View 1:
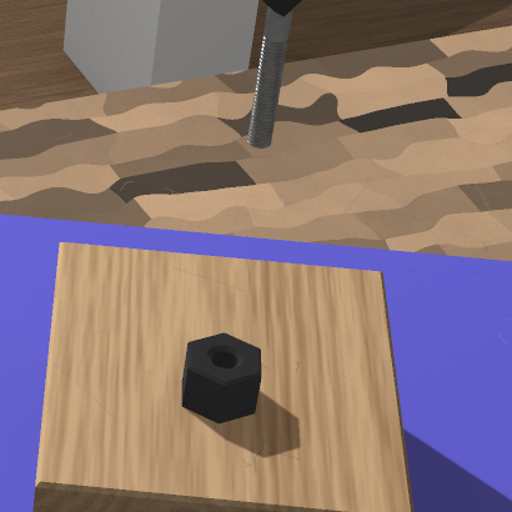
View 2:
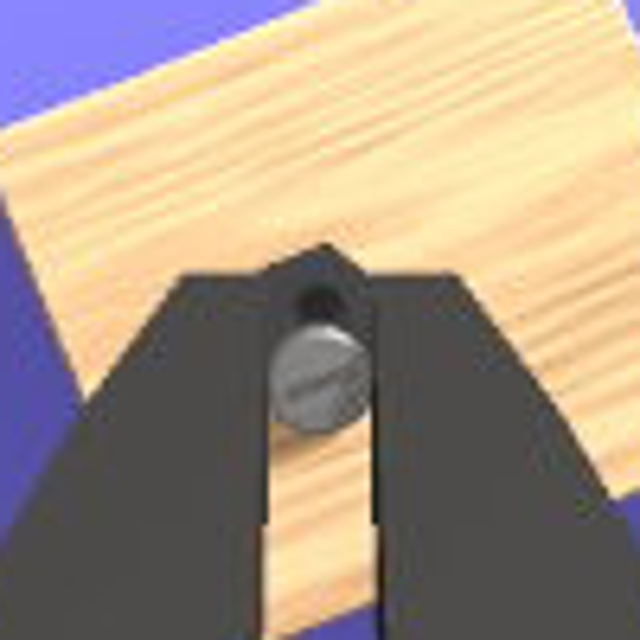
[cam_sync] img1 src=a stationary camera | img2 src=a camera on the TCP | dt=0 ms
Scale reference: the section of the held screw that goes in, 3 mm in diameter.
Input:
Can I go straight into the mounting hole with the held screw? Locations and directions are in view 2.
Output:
Yes. It's lined up and straight, so push it straight in.
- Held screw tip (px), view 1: (259, 142)
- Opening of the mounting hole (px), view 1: (224, 356)
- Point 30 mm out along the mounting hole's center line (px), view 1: (255, 166)
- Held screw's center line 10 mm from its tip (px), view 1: (270, 71)
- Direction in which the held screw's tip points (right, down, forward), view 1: [-0.04, 0.80, 0.60]
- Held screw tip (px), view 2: (320, 345)
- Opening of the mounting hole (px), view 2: (317, 314)
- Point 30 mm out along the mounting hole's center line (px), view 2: (317, 343)
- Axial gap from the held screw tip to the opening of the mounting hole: 33.4 mm
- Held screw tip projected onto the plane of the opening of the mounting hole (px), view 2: (320, 312)
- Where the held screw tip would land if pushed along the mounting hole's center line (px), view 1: (224, 355)
